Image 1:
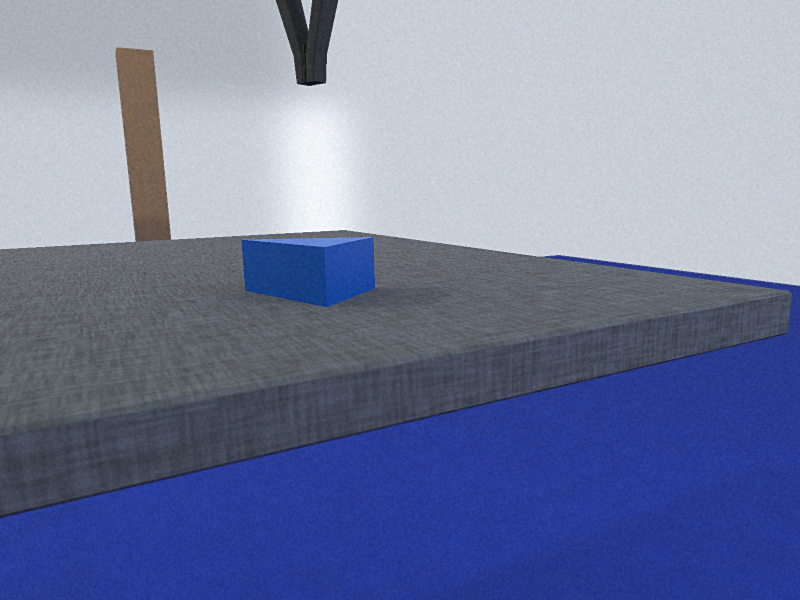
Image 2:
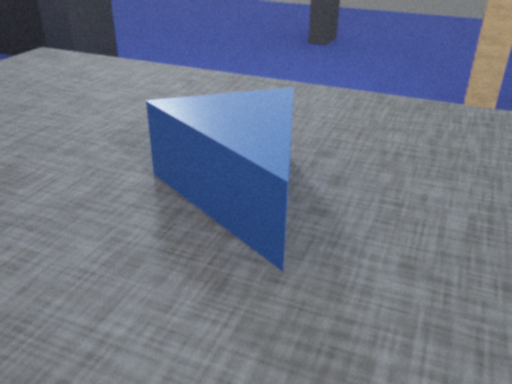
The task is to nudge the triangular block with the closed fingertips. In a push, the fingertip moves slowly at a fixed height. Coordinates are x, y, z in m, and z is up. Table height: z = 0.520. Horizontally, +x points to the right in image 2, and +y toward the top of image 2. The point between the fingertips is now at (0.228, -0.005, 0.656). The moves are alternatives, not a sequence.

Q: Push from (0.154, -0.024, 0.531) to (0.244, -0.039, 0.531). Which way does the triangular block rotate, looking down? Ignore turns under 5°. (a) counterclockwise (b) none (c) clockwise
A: a

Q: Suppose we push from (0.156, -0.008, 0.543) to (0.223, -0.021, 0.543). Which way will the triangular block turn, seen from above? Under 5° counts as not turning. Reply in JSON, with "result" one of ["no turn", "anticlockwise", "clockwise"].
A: {"result": "clockwise"}

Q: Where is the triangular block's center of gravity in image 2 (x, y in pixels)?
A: (239, 156)

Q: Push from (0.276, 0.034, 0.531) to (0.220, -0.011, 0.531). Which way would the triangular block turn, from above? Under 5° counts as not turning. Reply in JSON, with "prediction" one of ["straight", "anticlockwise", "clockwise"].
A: {"prediction": "anticlockwise"}

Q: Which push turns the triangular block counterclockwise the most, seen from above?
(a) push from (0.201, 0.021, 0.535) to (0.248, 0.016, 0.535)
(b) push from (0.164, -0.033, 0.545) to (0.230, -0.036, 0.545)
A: (b)

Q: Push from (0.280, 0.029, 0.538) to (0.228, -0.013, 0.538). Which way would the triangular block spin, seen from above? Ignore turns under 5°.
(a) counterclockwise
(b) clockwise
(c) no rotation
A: a
